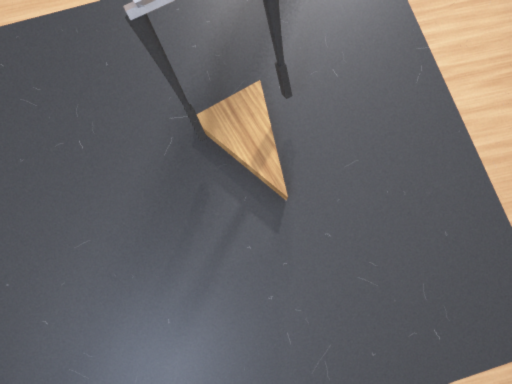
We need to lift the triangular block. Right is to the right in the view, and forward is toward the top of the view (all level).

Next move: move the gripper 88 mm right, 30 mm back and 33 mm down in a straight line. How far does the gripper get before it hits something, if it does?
About 28 mm
